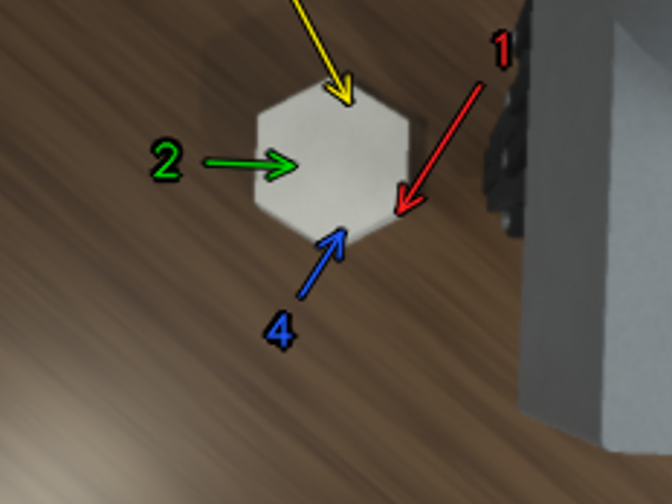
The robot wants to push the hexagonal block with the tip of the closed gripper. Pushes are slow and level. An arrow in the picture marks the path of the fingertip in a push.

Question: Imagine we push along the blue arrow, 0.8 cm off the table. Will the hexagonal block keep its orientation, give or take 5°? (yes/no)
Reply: no

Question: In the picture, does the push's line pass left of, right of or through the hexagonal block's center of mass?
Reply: Right of it

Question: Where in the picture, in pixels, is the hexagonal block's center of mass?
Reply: [332, 166]

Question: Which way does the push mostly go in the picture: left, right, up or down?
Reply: up

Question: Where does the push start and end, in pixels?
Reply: From [301, 296] to [341, 232]
